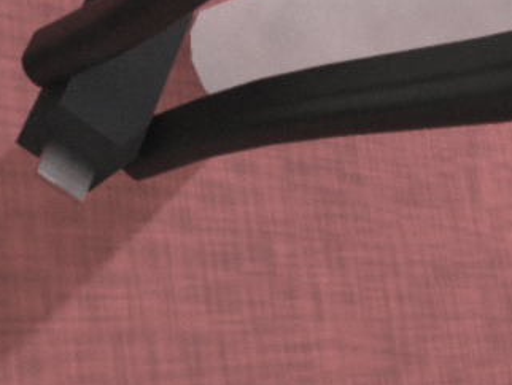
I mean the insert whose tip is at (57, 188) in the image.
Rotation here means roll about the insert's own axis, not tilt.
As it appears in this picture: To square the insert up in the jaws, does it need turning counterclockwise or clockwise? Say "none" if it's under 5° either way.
clockwise
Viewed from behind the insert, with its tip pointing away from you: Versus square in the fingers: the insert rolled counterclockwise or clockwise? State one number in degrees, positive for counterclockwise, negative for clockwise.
-13.9
